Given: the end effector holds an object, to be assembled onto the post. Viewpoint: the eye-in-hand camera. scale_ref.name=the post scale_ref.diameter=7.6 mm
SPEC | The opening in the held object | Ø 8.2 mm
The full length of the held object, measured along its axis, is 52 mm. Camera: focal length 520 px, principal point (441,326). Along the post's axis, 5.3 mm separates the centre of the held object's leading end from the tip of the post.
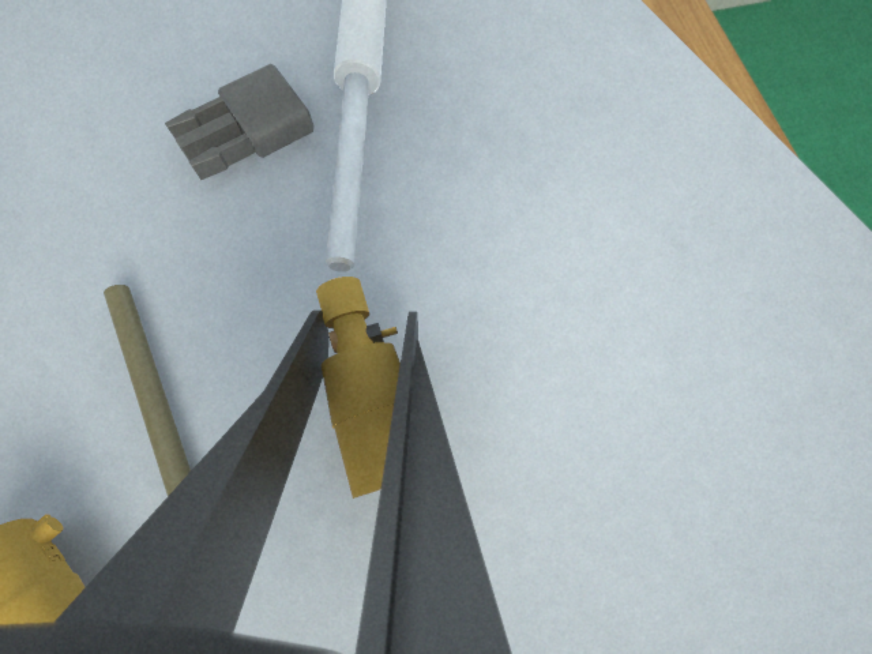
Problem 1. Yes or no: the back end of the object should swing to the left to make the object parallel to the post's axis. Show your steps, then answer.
Leading end at (338,285)
30 mm back along its center line: (369,395)
If it were straight, that would be at (327,399)
The difference has a component of 41.3 px to the right
At about 4.17 px/mm, that's 41.3 / 4.17 = 9.9 mm
Its back end leans asin(9.9 / 30) = 19° that way, so its leading end points to the left
Answer: yes

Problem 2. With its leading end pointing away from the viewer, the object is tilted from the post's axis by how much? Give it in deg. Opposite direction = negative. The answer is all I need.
-2

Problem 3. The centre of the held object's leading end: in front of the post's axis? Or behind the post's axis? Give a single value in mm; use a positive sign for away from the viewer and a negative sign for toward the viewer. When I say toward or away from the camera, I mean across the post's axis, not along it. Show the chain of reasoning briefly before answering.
Leading end at (338,285), post at (339,267)
Gap along the axis ≈ 5.3 mm
Pushed straight on, it lands at (339,267)
Its miss has a component of 0.5 px away from the viewer
Scale that way ≈ 1.7 px/mm
Offset = 0.5 / 1.7 = 0.3 mm
Answer: 0.3

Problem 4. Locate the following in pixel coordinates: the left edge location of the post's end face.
(328,266)

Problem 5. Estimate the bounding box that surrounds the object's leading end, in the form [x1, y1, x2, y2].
[315, 275, 359, 295]

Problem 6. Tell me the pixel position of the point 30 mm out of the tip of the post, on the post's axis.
(329,377)

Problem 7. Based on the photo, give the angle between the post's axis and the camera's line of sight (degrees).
64°

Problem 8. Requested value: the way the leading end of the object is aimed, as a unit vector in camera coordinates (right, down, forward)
[-0.30, -0.92, 0.24]

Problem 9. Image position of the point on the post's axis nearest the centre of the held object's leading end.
(338,285)
